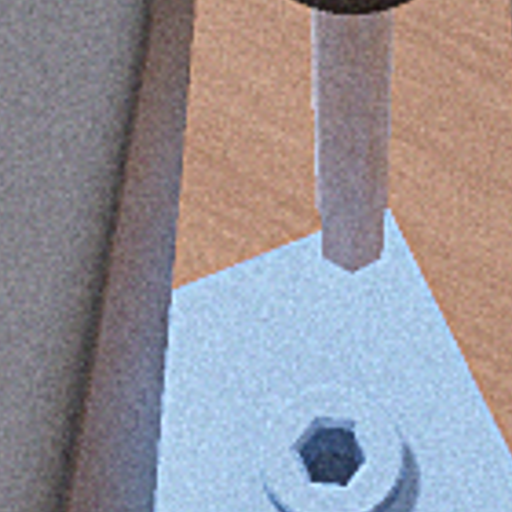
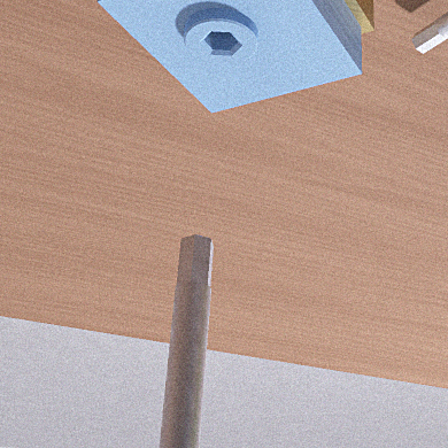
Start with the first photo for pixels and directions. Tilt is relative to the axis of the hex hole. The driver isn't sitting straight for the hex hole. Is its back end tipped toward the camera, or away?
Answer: Toward
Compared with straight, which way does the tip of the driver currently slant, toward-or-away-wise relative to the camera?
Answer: Away from the camera
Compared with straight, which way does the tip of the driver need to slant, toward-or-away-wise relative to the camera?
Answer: Toward the camera
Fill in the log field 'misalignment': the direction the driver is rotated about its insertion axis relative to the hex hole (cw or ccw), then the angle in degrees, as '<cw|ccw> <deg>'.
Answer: cw 24
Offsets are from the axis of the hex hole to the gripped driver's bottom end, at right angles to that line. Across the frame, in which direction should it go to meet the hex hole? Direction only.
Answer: left
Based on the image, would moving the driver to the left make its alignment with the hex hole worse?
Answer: No
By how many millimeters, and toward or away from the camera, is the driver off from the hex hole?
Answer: 2.8 mm away from the camera.
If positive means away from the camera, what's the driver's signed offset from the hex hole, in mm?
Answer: +2.8 mm
